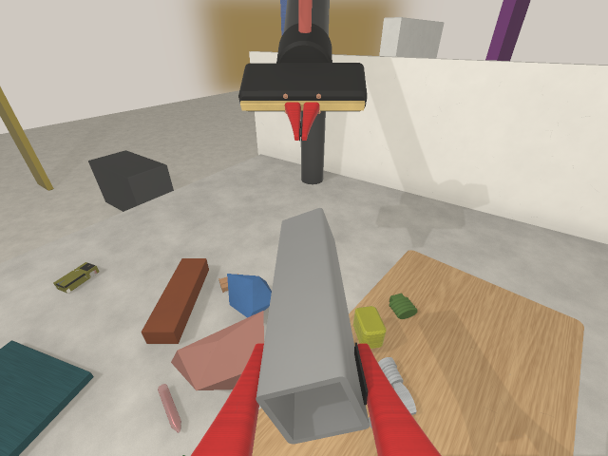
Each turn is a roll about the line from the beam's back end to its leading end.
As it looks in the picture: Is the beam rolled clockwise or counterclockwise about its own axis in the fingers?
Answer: counterclockwise
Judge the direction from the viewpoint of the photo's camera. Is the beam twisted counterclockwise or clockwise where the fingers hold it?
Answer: counterclockwise
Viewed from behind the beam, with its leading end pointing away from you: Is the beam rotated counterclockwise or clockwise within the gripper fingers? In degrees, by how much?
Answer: counterclockwise, 21 degrees
